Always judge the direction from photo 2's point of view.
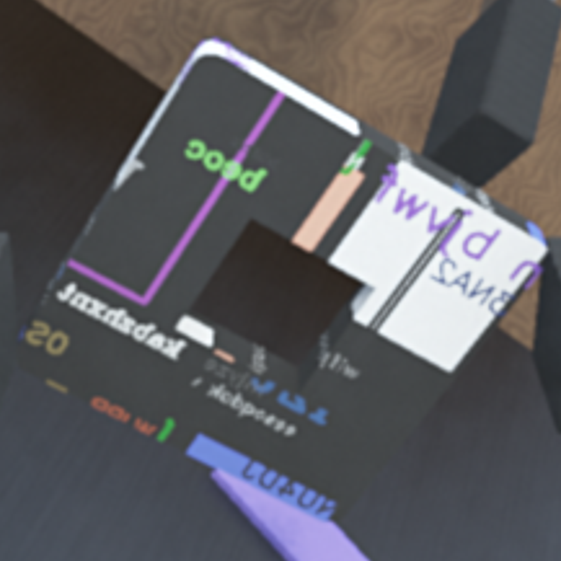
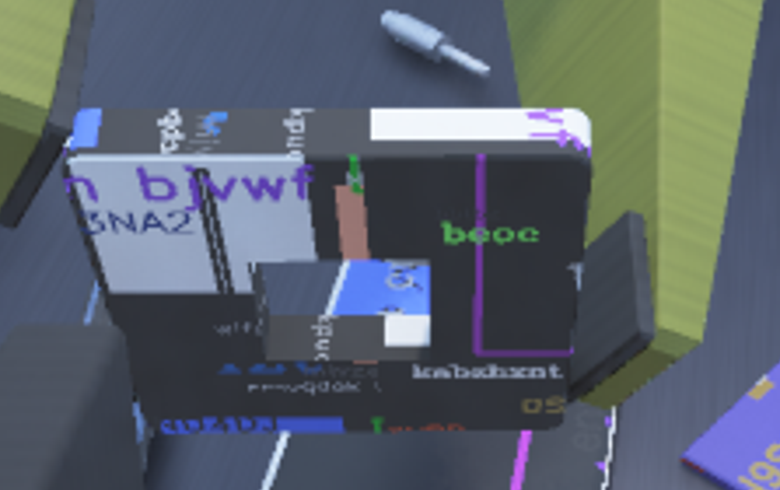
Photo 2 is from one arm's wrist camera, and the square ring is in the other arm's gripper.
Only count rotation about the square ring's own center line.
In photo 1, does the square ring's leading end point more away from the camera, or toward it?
away
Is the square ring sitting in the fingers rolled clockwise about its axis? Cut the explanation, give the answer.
no
